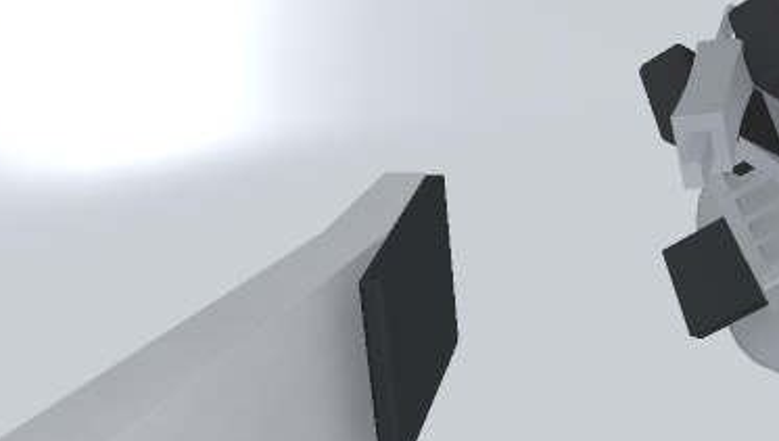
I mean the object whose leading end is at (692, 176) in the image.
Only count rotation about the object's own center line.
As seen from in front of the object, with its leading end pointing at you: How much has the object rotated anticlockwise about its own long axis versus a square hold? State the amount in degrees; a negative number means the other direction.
-25
